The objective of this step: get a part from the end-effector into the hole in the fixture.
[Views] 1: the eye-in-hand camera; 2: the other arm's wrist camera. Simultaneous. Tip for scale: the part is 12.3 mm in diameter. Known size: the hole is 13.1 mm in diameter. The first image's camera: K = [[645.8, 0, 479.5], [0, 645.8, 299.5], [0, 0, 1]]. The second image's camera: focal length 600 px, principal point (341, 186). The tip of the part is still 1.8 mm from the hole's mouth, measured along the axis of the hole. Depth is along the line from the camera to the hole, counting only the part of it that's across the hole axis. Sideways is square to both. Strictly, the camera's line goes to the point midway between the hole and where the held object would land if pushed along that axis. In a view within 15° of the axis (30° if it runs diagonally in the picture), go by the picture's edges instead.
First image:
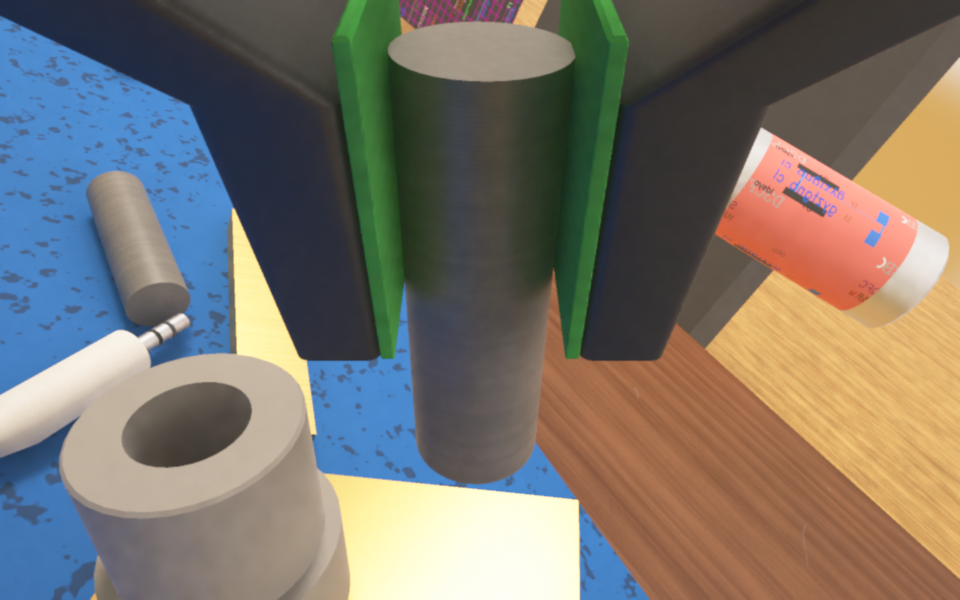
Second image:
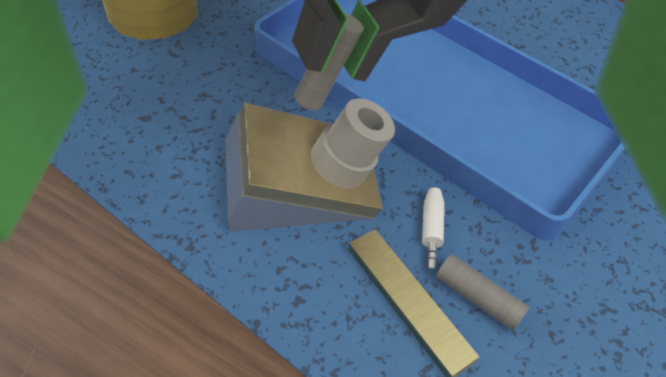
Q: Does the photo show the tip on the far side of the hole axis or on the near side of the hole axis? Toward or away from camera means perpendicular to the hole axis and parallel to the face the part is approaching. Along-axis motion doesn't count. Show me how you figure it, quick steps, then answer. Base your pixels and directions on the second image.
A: The second image: tip at (308, 100), hole at (370, 118)
The first image: tip at (475, 433), hole at (188, 421)
Let g be the gap along the axis, d the offset away from the second image's camera, and s the offset to the right in the second image
s ≈ -26.5 mm
In the second image it looks -8.9 mm out along the axis: 0.81 g + 0.58 d + 0.04 s = -8.9
In the first image it looks 24.9 mm across the axis (right is positive): -0.93 d - 0.37 s = 24.9
Solving: g = 1.9 mm, d = -16.2 mm
So: Near side
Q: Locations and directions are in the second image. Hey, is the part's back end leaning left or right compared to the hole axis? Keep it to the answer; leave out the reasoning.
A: Left
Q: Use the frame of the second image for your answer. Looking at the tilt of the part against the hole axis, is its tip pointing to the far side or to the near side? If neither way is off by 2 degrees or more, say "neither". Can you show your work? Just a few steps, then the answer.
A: If it were straight, the part would be seen about 53° from end-on
It's seen about 57° from end-on
Its back end leans 57 - 53 = 4° to the far side, so its tip points to the near side
So: Near side
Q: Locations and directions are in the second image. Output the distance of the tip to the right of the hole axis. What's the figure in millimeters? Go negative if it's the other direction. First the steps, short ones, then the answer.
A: Tip at (308, 100), hole at (370, 118)
Gap along the axis ≈ 1.8 mm
Pushed straight in, it lands at (306, 103)
Its miss has a component of 62.7 px left
Scale that way ≈ 2.36 px/mm
Offset = 62.7 / 2.36 = 26.6 mm
So: -26.6
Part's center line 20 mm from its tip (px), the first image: (478, 276)
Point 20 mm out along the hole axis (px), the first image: (138, 259)
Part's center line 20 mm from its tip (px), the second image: (328, 61)
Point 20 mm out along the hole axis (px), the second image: (394, 86)
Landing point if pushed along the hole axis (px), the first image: (475, 446)
